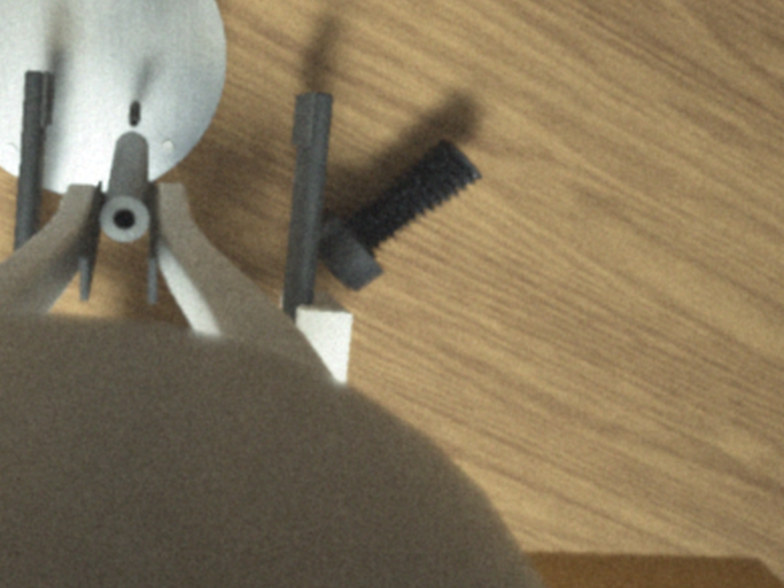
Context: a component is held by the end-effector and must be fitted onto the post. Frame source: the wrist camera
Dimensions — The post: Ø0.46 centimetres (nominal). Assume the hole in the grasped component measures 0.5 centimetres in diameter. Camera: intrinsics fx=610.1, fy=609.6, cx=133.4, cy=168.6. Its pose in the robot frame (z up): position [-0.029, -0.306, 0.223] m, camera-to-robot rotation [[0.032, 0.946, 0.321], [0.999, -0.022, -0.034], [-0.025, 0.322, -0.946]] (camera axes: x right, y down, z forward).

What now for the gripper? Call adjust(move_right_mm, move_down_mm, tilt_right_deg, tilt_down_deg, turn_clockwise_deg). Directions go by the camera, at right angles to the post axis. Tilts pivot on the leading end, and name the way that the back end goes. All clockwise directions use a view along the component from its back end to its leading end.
adjust(-0.1, -0.1, 0, 0, 0)

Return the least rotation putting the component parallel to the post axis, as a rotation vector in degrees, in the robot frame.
[0, 0, 0]

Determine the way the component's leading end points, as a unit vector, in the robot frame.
[0.00, 0.00, -1.00]
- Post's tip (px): (133, 122)
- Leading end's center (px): (131, 147)
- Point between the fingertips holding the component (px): (126, 197)
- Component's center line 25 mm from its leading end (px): (128, 176)
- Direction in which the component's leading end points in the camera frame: [0.02, -0.32, 0.95]

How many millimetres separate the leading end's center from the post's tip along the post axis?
Unclear from nearly end-on: roughly 26 to 47 mm. A side view would settle it.
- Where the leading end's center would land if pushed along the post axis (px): (134, 122)
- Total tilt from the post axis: 0.1°
